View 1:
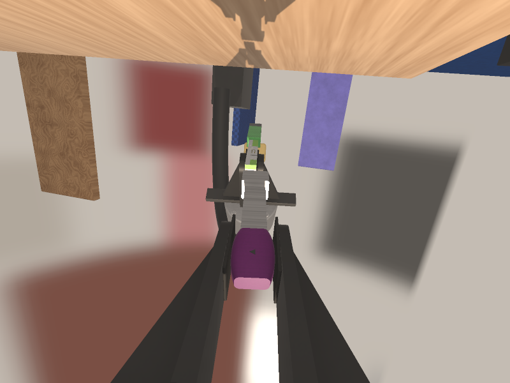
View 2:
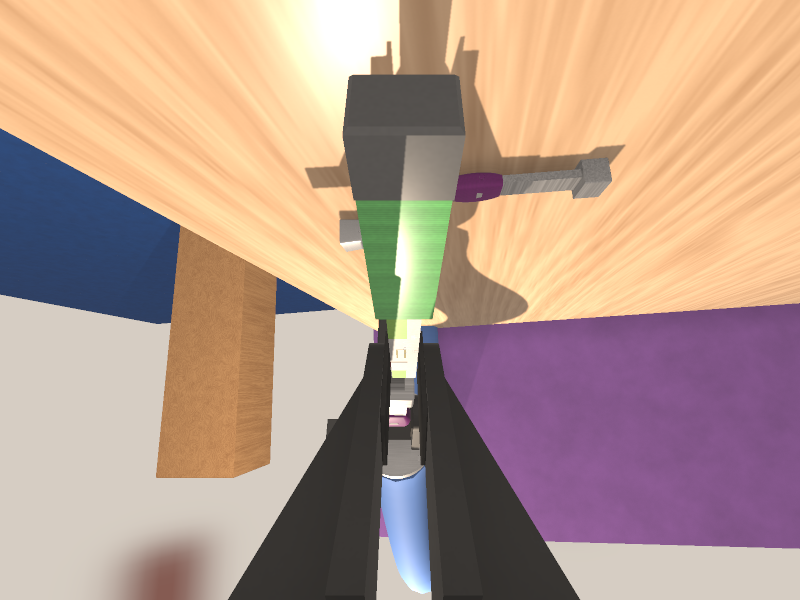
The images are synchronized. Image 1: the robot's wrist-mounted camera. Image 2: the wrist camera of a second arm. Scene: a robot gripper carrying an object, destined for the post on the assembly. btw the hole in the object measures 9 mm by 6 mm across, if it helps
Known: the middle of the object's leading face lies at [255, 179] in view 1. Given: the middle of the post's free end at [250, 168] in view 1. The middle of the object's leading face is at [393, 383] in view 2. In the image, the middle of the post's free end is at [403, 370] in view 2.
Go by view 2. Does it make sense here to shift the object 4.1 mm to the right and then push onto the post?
Yes. It's already straight, so go ahead.
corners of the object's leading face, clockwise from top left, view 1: [243, 169], [268, 171], [267, 189], [242, 187]
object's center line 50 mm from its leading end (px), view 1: [253, 230]
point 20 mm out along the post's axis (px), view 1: [248, 181]
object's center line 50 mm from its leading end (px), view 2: [394, 409]
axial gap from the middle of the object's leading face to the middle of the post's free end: 17.1 mm
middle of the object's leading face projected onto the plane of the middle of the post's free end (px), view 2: [392, 371]
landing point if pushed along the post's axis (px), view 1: [256, 168]
